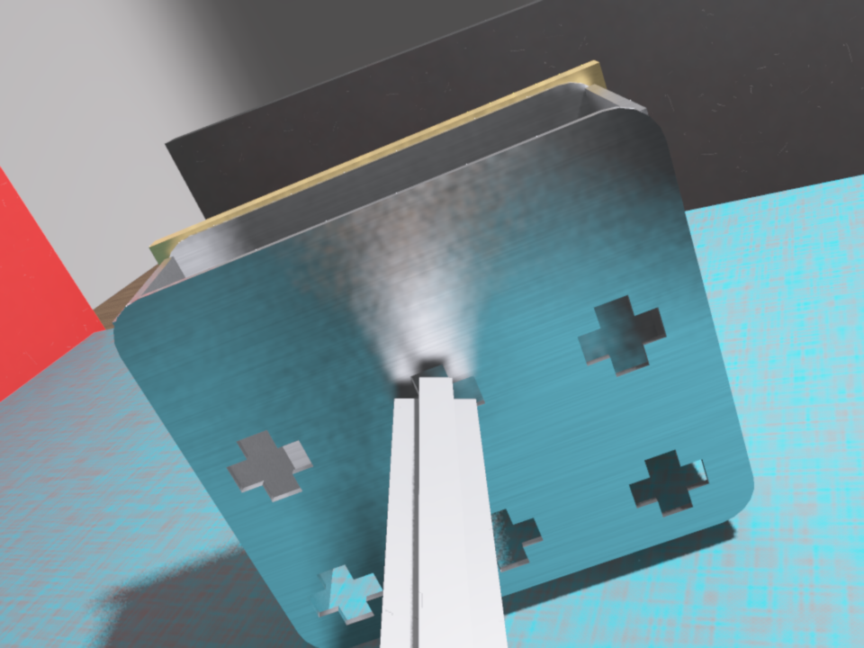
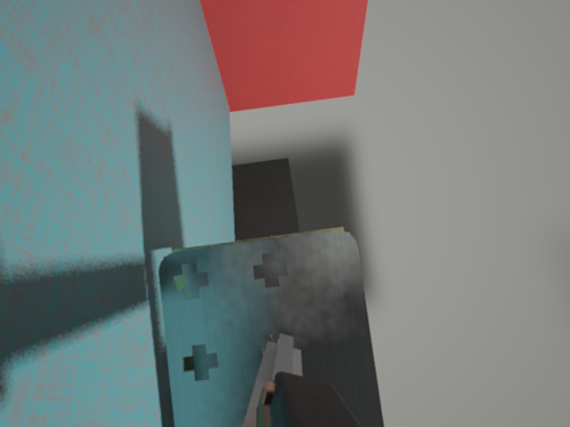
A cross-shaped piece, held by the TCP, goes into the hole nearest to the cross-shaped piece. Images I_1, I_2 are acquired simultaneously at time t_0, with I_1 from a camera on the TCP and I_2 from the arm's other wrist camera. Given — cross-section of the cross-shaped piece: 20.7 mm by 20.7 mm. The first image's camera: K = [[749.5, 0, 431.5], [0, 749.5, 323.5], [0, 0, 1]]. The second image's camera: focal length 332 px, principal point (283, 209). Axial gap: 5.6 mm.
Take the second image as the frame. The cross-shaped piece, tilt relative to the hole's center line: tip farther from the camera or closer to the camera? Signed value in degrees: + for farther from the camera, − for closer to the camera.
2

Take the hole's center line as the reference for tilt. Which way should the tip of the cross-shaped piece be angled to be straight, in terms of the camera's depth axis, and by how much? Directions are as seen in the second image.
Toward the camera, 2°

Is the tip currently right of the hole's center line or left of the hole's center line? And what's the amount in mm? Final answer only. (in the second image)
right, 1.0 mm

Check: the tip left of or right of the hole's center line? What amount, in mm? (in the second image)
right, 1.0 mm

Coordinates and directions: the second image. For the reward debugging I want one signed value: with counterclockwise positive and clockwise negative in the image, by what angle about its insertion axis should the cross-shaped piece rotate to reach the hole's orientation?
22°

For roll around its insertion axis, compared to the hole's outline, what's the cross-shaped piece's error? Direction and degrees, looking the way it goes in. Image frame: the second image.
Clockwise 22°

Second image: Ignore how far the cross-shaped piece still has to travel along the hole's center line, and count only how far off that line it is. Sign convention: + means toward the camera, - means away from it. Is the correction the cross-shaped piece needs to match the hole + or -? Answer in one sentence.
The correction is -.

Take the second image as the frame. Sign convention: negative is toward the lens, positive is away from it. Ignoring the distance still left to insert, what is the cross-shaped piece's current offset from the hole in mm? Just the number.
-1.8
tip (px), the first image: (434, 412)
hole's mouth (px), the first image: (441, 403)
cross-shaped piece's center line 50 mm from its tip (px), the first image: (439, 550)
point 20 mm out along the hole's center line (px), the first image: (446, 445)
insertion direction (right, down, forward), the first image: [-0.05, -0.41, 0.91]
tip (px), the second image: (282, 352)
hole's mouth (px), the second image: (280, 351)
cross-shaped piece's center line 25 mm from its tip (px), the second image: (280, 367)
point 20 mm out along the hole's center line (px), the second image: (279, 365)
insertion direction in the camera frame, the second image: [0.01, 0.06, 1.00]
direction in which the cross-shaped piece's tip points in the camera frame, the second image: [0.03, 0.11, 0.99]
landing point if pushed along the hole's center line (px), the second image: (282, 349)
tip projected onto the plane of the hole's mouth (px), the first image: (433, 401)
